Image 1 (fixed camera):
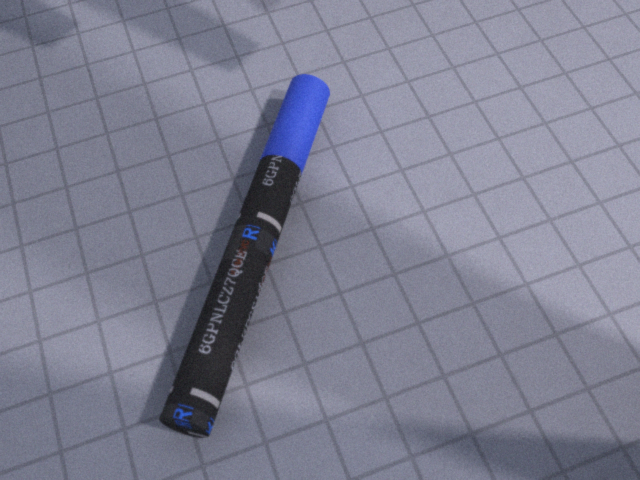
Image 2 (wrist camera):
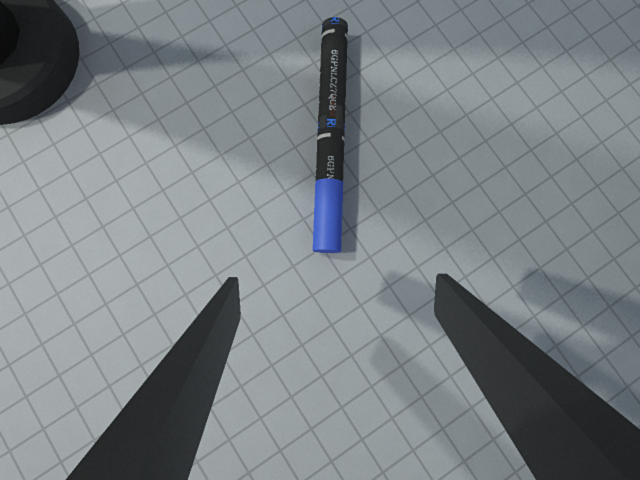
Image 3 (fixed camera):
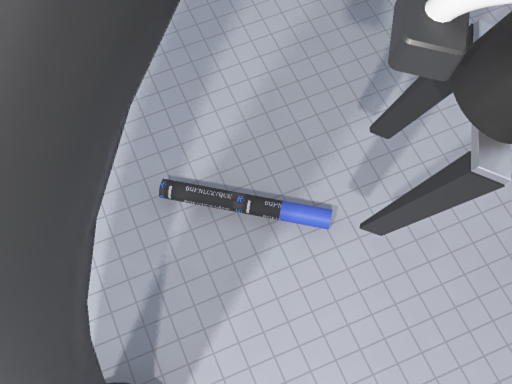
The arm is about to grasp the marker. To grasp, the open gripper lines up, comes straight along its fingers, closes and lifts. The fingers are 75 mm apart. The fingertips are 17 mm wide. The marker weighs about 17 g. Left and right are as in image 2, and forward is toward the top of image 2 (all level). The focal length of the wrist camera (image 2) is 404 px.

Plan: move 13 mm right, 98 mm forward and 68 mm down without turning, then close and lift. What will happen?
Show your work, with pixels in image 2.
Open fingertips: [287, 129] and [414, 127]
Their height above the table: 9 mm
Way in: clear.
The fingers overlap it by 11 mm from their tips.
Width at the pads: 15 mm
Once gripped, the pads press on it head-on.
Weight: about 17 g
Center of mass: [331, 134]
The pads can hold that.
Answer: It's held firmly, and lifts cleanly.

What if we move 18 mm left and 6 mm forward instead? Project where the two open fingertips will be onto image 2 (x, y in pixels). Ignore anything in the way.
[193, 280] and [388, 276]

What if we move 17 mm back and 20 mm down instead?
[246, 338] and [422, 334]

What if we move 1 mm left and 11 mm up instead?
[230, 296] and [439, 292]

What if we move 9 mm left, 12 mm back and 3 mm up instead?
[211, 328] and [414, 324]
